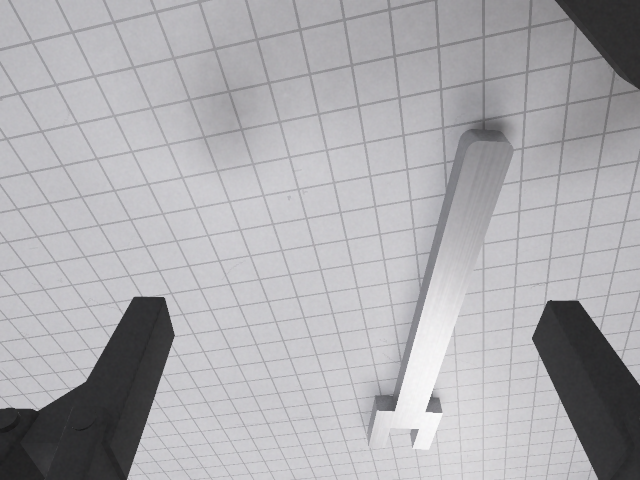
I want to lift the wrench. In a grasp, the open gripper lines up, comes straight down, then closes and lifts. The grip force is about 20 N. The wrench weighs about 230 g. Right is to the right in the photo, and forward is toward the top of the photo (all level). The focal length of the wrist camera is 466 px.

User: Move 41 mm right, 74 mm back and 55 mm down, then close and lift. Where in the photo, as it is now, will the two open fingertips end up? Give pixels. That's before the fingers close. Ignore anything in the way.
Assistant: (322, 341) and (538, 343)

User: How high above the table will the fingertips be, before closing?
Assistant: 4 mm

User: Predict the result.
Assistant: It's held firmly, and lifts cleanly.

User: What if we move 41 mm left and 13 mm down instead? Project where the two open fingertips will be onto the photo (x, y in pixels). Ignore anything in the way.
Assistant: (39, 284) and (380, 287)

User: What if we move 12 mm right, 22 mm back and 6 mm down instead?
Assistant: (228, 354) and (551, 356)

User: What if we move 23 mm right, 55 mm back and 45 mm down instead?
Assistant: (279, 329) and (517, 331)

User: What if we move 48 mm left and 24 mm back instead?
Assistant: (24, 372) and (355, 375)

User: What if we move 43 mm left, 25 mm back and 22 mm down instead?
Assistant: (73, 319) and (366, 322)
